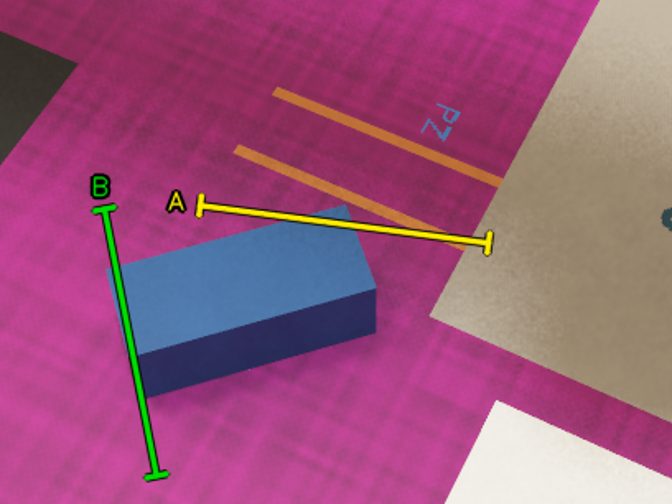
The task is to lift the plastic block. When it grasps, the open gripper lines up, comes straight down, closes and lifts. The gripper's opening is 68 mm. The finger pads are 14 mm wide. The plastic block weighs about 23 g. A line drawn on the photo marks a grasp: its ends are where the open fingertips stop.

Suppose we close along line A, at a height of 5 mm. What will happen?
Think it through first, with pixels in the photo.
Open fingertips: (200, 205) and (488, 243)
Way in: clear.
The fingers overlap it by 16 mm from their tips.
They meet a corner or a slope.
That's too steep for friction to hold.
Answer: It slips out as the fingers close.
